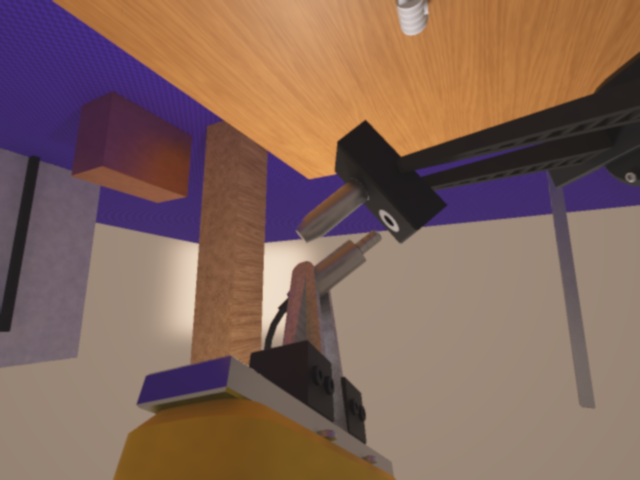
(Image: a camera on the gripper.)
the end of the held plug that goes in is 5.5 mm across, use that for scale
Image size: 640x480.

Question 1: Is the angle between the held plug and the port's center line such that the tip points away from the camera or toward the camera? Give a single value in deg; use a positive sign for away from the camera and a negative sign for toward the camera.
-3

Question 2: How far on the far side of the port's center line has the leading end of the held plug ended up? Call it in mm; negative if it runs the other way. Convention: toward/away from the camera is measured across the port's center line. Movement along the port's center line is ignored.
-5

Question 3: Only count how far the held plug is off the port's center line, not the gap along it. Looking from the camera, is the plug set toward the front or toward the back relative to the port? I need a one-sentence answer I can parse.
It is set toward the front.

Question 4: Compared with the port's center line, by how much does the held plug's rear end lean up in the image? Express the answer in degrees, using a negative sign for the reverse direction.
2

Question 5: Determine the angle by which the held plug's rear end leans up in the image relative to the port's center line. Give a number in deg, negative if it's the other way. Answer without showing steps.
2
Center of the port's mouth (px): (388, 220)
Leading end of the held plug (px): (378, 234)
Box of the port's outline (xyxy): [383, 215, 394, 226]
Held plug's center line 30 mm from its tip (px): (320, 279)
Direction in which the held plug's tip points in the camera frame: [0.79, -0.61, 0.08]
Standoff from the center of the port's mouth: 9 mm
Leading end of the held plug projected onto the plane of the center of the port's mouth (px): (394, 220)
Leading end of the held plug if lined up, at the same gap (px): (373, 233)
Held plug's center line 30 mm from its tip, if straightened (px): (322, 281)
